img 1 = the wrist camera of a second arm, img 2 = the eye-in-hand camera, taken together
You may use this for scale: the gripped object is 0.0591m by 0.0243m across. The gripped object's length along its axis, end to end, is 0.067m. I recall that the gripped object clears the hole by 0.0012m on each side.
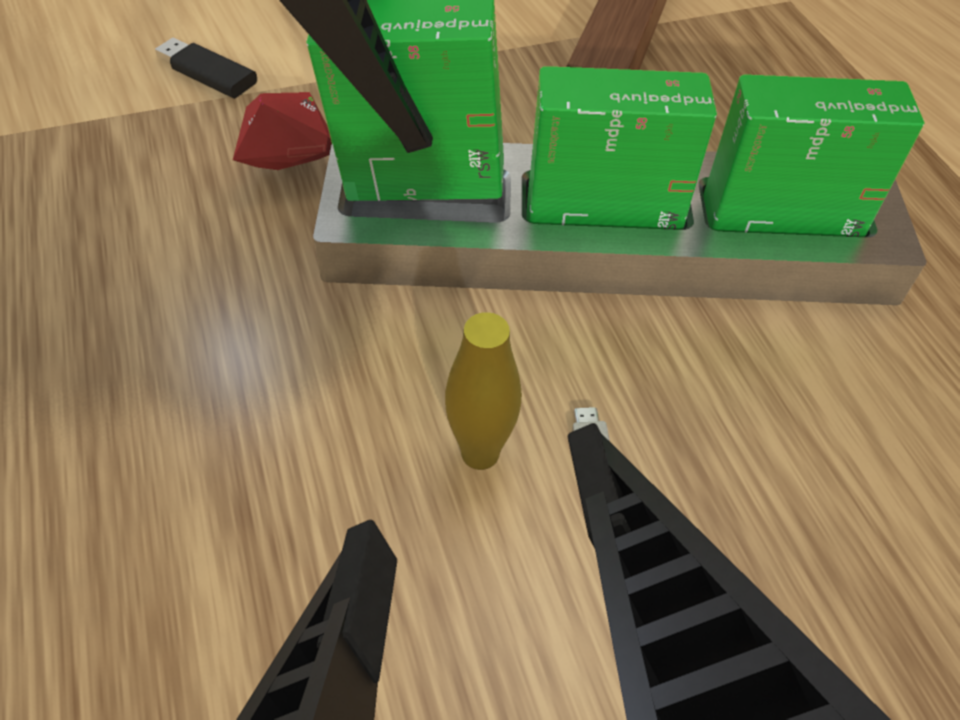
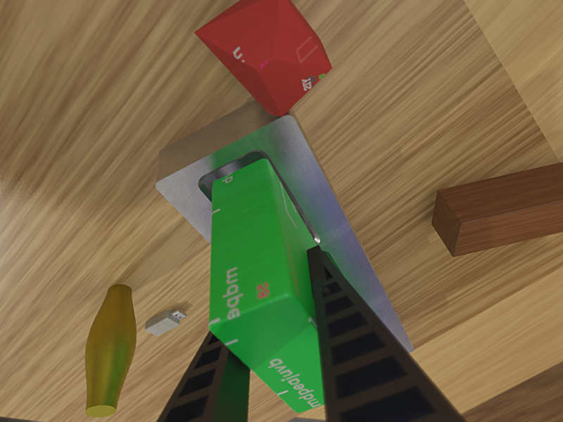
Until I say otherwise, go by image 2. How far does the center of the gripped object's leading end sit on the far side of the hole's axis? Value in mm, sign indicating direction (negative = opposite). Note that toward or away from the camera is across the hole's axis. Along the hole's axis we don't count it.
-0.6

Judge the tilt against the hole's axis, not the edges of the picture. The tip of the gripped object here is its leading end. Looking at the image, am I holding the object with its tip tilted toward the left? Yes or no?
No

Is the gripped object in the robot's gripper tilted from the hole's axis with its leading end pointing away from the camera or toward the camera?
Away

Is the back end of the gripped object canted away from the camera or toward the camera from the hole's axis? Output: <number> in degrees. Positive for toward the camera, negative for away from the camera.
+5

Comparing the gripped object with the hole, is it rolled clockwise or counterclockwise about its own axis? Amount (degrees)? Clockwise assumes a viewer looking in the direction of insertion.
1° clockwise

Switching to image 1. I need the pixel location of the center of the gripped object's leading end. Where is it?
(426, 178)

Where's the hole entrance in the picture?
(425, 191)

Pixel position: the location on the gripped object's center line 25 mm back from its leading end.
(417, 125)

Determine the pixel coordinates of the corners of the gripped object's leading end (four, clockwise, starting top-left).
(355, 160), (502, 157), (500, 198), (347, 200)

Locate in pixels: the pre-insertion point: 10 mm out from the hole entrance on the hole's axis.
(425, 171)

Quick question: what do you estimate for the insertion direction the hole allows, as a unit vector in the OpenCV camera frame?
[-0.03, 0.60, 0.80]

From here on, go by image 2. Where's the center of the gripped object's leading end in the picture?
(271, 220)

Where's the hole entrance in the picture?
(265, 215)

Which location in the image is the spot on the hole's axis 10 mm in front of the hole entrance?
(268, 231)

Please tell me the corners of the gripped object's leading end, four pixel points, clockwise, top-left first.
(212, 182), (265, 157), (319, 252), (275, 271)

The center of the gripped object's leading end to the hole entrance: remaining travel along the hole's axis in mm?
4.7 mm

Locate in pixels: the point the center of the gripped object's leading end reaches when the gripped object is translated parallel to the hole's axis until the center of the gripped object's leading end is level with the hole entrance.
(269, 213)

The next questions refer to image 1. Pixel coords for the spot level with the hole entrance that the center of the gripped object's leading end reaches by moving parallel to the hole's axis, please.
(426, 187)
